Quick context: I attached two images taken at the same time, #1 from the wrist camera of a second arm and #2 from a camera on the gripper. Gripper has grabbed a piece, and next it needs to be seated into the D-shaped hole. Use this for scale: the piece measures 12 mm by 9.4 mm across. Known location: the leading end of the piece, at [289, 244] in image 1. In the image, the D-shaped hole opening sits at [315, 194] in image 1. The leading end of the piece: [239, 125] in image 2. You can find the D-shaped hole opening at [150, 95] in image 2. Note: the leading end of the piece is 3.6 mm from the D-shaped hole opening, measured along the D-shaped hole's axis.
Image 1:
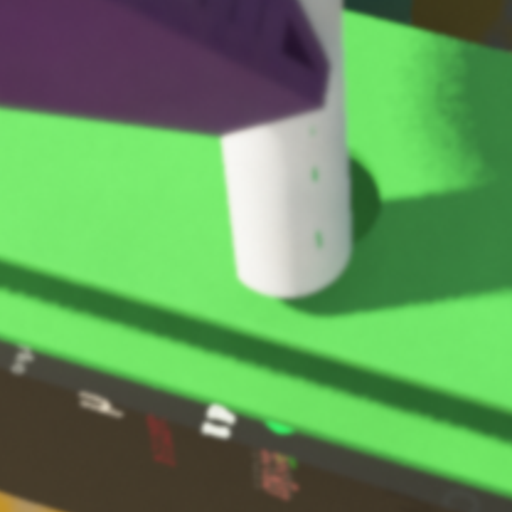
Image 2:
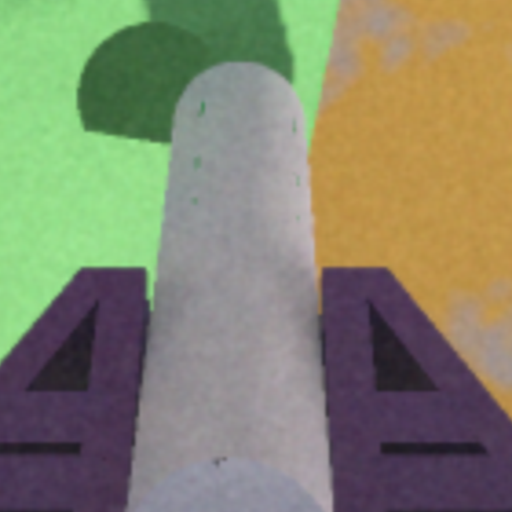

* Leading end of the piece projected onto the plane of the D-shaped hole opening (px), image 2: [235, 109]
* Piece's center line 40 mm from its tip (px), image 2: [232, 421]
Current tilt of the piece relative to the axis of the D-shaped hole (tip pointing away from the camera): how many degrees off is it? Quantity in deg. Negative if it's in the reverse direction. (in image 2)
-2
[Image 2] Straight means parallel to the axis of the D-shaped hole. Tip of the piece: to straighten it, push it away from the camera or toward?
Away
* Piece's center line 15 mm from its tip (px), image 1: [280, 143]
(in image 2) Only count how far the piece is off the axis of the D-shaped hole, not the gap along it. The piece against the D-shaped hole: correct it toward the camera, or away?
toward the camera
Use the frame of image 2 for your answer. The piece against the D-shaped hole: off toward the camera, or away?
away
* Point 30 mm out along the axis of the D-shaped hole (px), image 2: [165, 257]
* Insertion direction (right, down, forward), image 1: [0.00, 0.64, 0.77]
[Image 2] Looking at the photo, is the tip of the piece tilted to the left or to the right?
To the right.
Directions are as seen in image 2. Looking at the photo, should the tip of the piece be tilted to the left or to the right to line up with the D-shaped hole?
To the left.
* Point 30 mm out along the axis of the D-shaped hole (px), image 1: [316, 11]
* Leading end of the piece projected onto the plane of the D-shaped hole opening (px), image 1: [289, 262]
